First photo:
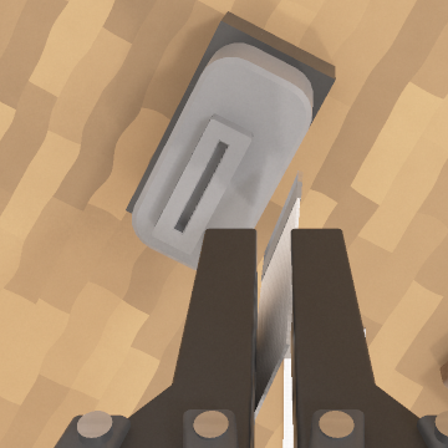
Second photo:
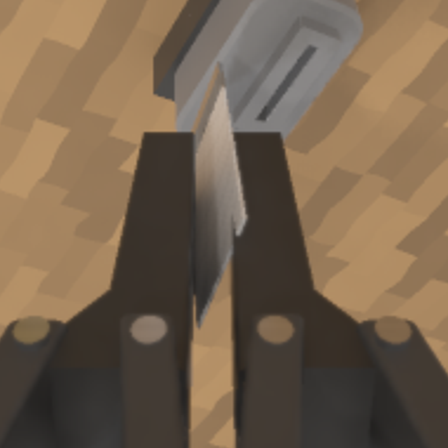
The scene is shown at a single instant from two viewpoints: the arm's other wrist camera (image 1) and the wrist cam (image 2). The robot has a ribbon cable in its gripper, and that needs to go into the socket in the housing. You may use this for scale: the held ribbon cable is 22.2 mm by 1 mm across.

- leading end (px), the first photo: (283, 213)
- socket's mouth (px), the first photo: (200, 188)
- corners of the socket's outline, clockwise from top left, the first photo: (219, 141), (228, 145), (182, 233), (173, 229)
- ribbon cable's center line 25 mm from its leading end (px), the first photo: (275, 290)
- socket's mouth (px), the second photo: (286, 85)
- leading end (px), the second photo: (202, 107)
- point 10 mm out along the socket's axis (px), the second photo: (292, 117)
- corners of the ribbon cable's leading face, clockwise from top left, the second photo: (217, 61), (222, 62), (188, 151), (183, 150)
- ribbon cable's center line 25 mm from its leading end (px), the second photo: (210, 178)
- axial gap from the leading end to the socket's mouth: 8 mm
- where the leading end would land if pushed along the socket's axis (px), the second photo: (200, 81)
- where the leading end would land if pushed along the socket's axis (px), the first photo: (285, 198)

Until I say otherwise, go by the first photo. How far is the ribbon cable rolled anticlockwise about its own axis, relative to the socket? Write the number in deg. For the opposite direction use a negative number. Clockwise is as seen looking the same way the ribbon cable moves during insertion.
+8

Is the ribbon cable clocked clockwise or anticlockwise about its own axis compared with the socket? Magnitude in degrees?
8° anticlockwise

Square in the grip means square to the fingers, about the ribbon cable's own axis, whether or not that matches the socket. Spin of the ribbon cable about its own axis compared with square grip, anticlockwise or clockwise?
clockwise

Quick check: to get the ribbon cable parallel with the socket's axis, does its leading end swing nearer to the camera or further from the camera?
further

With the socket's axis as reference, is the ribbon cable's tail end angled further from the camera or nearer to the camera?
further

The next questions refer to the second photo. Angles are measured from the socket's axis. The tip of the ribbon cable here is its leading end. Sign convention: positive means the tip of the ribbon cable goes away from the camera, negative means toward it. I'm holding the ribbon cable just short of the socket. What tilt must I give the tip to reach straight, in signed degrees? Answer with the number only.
-12

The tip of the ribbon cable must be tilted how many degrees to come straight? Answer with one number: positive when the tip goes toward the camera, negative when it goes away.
+12°
